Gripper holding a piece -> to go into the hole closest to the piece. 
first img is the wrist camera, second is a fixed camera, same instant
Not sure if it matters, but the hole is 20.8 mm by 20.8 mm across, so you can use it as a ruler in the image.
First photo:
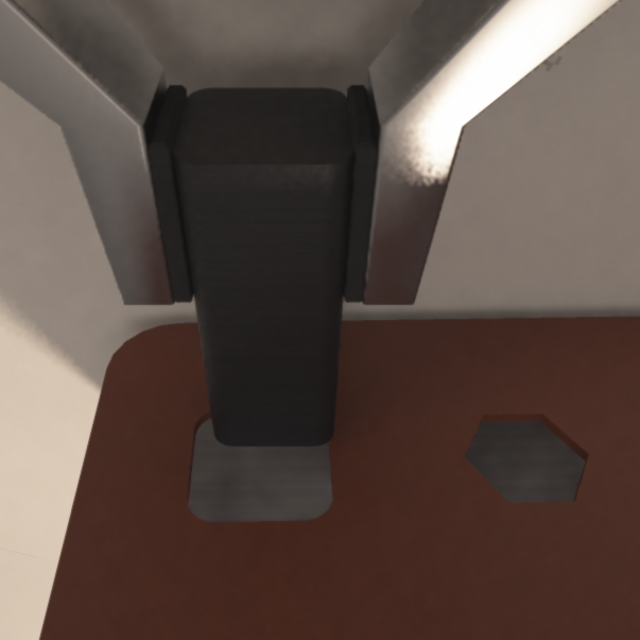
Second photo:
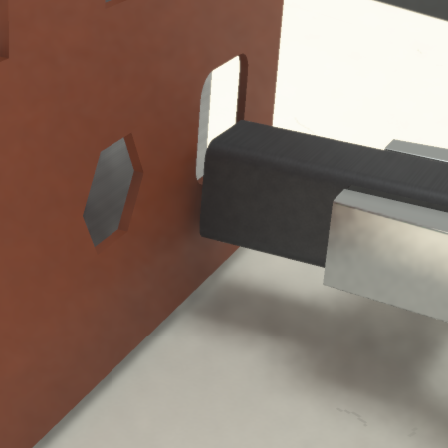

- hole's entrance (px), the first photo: [260, 460]
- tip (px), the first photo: [274, 400]
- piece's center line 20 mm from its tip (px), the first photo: [271, 301]
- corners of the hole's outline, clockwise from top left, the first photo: [196, 408], [326, 406], [335, 519], [184, 522]
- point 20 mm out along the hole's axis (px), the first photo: [254, 364]
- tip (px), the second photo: [223, 177]
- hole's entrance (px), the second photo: [222, 118]
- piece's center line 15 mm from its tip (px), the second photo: [301, 196]
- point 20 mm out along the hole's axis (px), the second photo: [329, 140]
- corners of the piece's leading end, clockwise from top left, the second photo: [205, 144], [246, 116], [238, 207], [198, 241]
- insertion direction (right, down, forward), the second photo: [-0.91, -0.22, 0.34]
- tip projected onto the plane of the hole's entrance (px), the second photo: [214, 175]
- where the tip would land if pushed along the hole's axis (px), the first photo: [275, 407]
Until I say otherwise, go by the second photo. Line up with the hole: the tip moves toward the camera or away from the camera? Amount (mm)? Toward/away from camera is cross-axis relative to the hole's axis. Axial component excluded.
2.0 mm toward
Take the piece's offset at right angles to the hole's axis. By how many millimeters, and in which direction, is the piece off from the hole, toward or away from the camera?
2.0 mm away from the camera
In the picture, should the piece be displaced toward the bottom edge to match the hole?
No
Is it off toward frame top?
No
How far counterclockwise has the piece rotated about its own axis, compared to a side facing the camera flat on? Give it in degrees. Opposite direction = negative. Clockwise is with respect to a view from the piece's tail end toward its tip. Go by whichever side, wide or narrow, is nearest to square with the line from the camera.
23
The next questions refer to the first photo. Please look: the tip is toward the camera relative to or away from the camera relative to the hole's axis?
away
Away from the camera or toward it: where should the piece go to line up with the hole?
Toward it
